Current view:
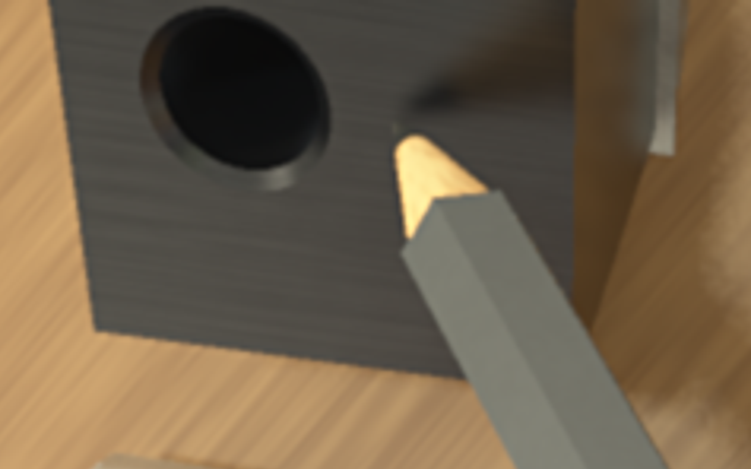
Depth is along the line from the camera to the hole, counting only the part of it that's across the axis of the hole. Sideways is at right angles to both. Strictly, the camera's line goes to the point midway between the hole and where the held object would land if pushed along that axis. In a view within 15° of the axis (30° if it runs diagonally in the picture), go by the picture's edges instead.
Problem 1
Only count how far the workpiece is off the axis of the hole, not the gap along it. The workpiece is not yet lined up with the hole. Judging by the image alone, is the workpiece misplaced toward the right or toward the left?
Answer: Toward the right
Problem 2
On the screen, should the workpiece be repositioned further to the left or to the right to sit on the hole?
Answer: It should be repositioned further to the left.
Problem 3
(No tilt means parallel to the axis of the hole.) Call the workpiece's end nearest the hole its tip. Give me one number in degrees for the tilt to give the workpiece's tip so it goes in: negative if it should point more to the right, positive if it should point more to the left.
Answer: -25°
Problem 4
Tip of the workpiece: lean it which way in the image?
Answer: Right
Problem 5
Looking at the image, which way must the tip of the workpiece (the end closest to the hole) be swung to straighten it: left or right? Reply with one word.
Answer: right
